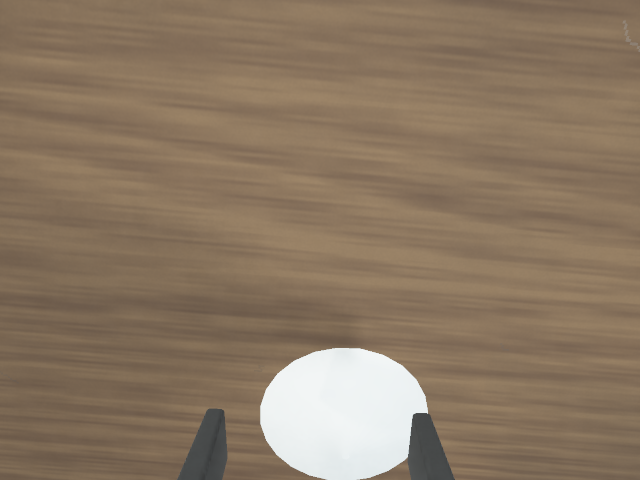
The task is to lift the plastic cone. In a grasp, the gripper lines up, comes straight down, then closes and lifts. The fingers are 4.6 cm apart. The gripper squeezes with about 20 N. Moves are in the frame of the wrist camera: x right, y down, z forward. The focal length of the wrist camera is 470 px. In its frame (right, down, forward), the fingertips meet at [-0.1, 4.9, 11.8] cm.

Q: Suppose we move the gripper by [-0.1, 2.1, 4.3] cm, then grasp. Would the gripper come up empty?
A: Yes

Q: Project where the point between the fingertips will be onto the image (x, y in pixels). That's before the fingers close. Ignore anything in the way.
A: [316, 447]

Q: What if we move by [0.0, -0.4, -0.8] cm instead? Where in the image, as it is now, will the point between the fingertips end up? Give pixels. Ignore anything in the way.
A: [317, 435]

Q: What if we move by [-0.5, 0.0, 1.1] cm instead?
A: [298, 421]

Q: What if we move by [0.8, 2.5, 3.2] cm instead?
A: [344, 474]

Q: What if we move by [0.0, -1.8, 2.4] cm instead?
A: [318, 344]

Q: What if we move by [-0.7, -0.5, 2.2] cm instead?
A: [295, 388]
